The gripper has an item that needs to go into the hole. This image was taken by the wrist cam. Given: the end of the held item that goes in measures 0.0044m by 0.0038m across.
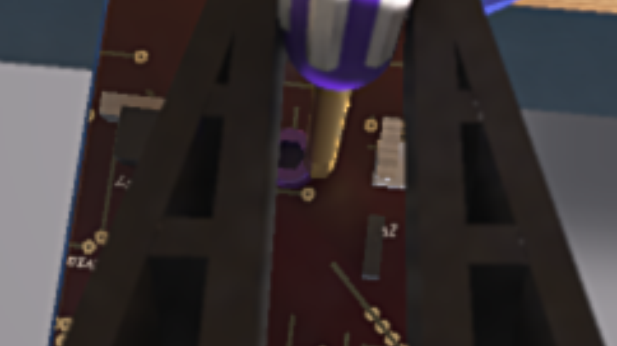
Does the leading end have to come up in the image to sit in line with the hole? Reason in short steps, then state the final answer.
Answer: Leading end at (318, 165), hole at (288, 154)
Gap along the axis ≈ 0.3 mm
Pushed straight in, it lands at (318, 165)
Its miss has a component of 10.9 px down in the image
Scale that way ≈ 6.94 px/mm
Offset = 10.9 / 6.94 = 1.6 mm
Final answer: Yes
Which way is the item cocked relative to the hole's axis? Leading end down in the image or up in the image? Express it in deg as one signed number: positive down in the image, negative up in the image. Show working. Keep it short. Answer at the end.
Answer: Leading end at (318, 165)
50 mm back along its center line: (336, 59)
If it were straight, that would be at (303, 95)
The difference has a component of 36.7 px up in the image
At about 9.36 px/mm, that's 36.7 / 9.36 = 3.9 mm
Its back end leans asin(3.9 / 50) = 4° that way, so its leading end points down in the image
Final answer: 4
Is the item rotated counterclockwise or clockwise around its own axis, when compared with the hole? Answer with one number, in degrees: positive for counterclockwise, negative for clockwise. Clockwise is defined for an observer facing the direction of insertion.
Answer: 5
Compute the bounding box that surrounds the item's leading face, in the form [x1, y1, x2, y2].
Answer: [304, 152, 333, 178]
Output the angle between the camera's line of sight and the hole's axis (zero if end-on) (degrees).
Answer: 9
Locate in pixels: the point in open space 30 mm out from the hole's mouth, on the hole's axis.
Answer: (275, 116)
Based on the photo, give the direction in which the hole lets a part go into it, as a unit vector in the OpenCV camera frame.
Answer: [-0.01, 0.21, 0.98]
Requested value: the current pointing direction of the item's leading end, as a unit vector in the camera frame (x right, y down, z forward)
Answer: [-0.07, 0.28, 0.96]
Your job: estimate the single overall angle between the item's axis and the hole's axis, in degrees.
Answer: 6
